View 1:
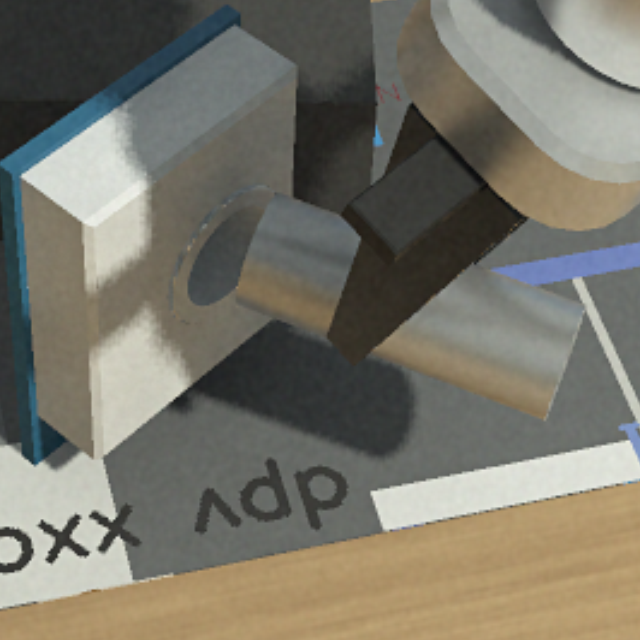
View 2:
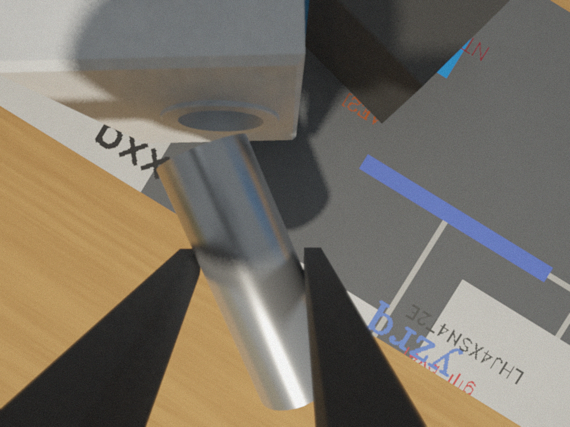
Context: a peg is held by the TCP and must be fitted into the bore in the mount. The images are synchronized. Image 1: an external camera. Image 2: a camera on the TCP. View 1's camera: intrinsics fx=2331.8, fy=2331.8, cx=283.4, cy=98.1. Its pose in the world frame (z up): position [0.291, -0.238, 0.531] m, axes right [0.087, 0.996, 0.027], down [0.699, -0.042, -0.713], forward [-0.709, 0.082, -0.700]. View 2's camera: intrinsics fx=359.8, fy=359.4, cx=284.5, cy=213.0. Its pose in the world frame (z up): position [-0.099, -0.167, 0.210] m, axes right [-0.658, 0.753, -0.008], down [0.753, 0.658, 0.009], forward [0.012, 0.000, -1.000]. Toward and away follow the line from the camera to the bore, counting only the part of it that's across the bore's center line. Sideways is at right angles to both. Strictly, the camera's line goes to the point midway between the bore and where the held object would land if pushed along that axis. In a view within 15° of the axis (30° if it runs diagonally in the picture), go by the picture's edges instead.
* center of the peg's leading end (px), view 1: (259, 248)
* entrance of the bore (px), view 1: (228, 256)
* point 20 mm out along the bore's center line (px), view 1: (285, 297)
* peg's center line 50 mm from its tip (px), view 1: (447, 318)
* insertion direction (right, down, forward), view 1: [-0.74, -0.49, 0.47]
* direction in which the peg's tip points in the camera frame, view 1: [-0.93, -0.33, 0.17]
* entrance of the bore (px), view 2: (221, 122)
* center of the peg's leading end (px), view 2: (202, 152)
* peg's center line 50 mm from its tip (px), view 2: (265, 295)
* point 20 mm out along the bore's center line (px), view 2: (222, 178)
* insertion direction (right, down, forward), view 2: [-0.02, -1.00, -0.01]
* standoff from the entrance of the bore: 13.4 mm
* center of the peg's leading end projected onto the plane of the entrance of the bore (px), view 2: (201, 109)
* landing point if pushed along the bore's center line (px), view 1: (220, 221)
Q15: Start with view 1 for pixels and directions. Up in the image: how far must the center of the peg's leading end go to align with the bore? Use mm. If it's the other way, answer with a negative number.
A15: -6.1
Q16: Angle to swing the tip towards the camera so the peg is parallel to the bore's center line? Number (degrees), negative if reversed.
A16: -17
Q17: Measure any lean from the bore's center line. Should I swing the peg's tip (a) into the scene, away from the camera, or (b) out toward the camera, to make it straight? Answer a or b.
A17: a
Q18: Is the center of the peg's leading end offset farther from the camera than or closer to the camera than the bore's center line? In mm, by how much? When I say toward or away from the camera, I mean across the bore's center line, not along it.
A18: closer, 15.2 mm
